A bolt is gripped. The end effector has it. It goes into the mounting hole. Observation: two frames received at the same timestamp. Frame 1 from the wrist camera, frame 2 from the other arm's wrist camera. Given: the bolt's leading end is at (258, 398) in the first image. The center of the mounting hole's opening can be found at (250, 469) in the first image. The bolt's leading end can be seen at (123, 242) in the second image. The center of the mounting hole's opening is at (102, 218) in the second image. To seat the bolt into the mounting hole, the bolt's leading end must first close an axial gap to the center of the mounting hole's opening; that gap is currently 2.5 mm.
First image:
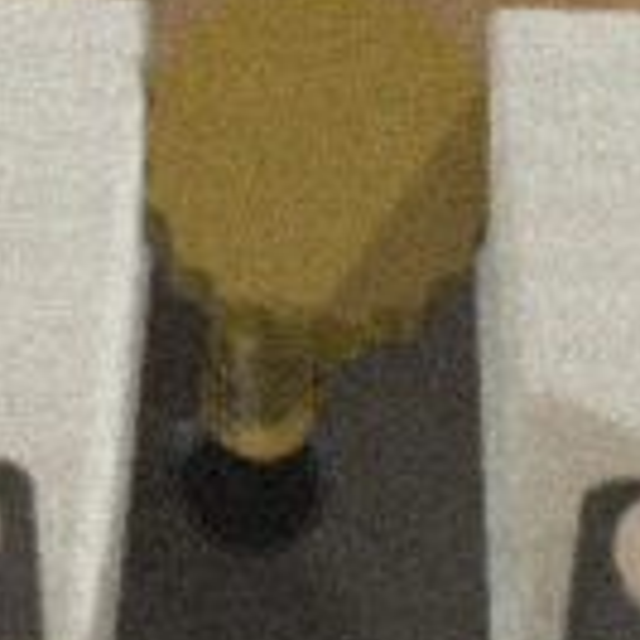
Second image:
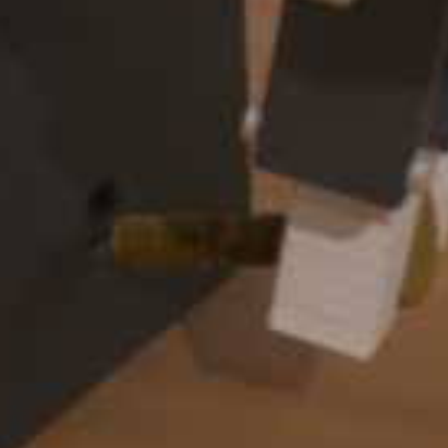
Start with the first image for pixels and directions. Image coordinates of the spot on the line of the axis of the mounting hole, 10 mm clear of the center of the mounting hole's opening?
(269, 385)
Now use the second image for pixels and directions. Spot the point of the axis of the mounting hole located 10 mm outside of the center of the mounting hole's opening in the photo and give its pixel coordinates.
(184, 227)
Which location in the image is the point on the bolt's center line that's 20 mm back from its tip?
(289, 240)
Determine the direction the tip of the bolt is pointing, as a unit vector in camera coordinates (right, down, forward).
[-0.91, 0.02, 0.42]
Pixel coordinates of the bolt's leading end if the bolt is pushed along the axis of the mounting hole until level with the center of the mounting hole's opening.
(103, 239)
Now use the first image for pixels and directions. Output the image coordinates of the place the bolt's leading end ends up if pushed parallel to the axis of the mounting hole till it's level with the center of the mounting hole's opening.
(254, 418)
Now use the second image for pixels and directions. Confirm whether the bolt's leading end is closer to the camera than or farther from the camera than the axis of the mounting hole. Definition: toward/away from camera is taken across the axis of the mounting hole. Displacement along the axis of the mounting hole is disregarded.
Farther
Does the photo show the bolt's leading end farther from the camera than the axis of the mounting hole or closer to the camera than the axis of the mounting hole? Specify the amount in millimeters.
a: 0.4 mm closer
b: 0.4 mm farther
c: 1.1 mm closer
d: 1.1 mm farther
d
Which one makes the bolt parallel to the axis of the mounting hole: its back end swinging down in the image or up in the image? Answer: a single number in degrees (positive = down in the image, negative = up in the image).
6.8
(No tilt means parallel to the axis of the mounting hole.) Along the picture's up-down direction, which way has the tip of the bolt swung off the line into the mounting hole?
Downward
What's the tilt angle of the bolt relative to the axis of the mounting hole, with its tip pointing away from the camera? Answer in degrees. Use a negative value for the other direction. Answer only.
2.5
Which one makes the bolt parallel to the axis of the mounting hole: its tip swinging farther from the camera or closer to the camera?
Closer
